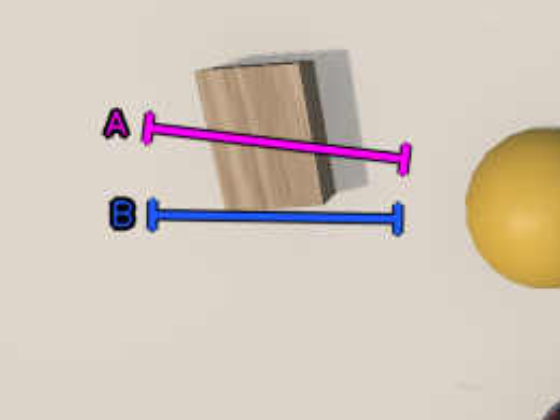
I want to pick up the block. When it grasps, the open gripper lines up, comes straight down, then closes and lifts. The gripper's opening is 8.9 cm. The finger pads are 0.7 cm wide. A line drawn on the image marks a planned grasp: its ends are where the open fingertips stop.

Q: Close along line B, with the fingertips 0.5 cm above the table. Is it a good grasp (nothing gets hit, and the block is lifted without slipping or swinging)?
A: No
